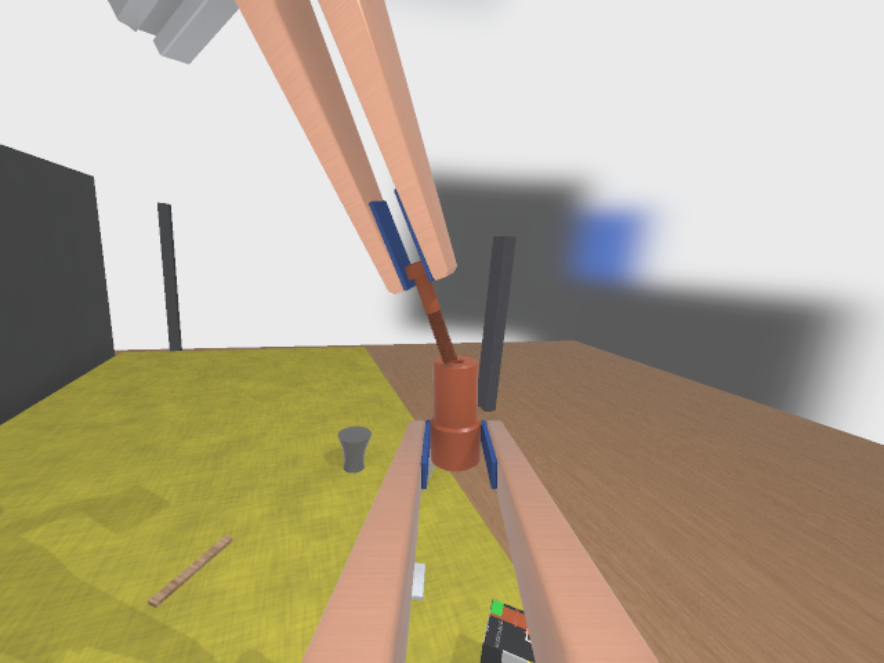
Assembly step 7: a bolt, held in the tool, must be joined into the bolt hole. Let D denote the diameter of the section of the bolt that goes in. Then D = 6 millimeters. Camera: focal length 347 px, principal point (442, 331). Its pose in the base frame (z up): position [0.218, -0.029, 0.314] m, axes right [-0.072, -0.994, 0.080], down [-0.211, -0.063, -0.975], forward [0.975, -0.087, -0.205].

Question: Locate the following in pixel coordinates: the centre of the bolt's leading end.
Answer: (450, 361)
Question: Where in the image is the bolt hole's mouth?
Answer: (455, 361)
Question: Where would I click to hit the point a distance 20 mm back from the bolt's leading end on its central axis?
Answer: (433, 311)
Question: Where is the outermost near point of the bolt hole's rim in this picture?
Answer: (455, 363)
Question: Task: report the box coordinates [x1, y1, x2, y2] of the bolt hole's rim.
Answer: [447, 359, 463, 363]
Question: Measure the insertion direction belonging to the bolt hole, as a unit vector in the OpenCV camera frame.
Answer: [0.00, 0.98, 0.18]
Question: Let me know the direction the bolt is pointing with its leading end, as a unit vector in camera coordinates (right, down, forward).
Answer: [0.32, 0.94, 0.14]
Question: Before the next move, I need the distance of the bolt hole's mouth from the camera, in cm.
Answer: 13.9 cm
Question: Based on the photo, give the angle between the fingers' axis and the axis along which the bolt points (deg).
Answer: 5.3
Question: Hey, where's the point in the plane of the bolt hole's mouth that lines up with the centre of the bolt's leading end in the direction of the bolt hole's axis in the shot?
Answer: (450, 366)
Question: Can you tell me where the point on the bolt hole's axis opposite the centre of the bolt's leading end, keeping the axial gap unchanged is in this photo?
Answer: (455, 356)
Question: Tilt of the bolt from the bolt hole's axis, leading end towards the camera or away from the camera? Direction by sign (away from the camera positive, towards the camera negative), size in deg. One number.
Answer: -1.5
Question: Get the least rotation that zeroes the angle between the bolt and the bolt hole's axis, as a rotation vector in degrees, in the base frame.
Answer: [18, -3, 0]
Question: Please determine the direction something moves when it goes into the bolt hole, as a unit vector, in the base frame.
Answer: [-0.03, -0.08, -1.00]
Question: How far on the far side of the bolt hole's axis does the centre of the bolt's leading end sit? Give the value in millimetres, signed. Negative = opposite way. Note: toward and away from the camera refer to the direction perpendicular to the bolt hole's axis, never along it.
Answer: -7
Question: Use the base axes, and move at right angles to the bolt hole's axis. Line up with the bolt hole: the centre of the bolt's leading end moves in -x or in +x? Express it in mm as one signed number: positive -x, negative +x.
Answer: -7
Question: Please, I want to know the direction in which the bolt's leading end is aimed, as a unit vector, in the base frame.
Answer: [-0.08, -0.39, -0.92]
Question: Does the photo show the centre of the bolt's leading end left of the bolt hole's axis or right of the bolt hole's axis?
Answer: Left
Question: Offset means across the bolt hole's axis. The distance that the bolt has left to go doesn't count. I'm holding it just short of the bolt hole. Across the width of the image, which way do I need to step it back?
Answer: To the right.
